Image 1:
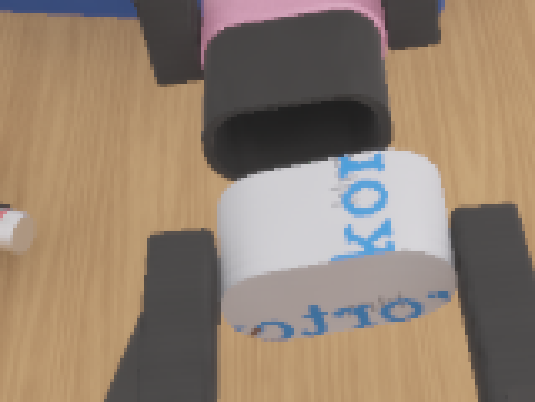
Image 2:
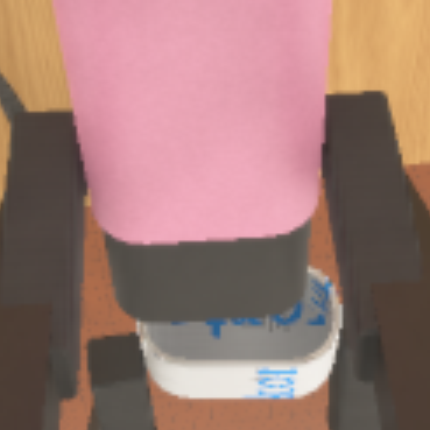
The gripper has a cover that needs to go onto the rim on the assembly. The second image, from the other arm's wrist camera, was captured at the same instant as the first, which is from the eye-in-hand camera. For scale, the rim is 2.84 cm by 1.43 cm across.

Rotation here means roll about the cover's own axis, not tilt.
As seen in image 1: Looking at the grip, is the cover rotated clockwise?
no
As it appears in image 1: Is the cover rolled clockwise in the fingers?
no
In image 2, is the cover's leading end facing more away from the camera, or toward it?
toward
